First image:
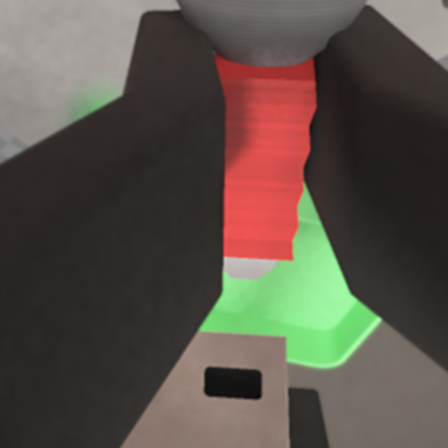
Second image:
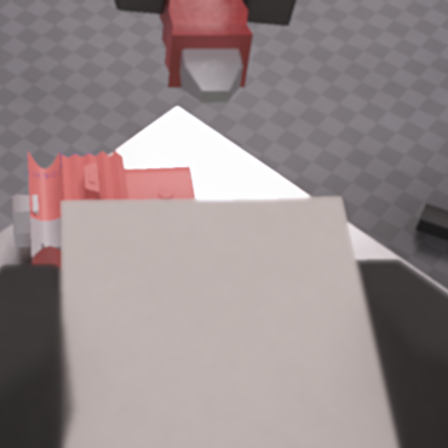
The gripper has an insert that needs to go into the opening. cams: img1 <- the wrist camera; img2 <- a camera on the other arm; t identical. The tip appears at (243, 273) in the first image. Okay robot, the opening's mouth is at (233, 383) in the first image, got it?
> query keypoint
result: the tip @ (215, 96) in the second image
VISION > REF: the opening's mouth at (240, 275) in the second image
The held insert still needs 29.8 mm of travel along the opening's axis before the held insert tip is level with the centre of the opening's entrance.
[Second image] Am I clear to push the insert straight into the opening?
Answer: Not yet. Swing the insert's back end 6.0 degrees toward the viewer, pivoting on its tip. Then guide it straight in.
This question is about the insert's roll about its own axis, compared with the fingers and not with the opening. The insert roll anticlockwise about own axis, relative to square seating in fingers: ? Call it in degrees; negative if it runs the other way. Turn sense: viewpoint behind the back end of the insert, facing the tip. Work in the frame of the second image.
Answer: -6.4
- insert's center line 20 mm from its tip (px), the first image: (254, 160)
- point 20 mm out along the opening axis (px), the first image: (239, 314)
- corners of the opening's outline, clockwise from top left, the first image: (204, 365), (262, 369), (262, 400), (203, 396)
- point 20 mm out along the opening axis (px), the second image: (222, 148)
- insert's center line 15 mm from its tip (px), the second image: (204, 32)
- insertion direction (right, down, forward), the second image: [0.01, 0.84, -0.54]
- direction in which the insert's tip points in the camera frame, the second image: [0.01, 0.78, -0.62]
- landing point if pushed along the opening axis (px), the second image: (240, 277)
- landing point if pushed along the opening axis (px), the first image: (233, 381)
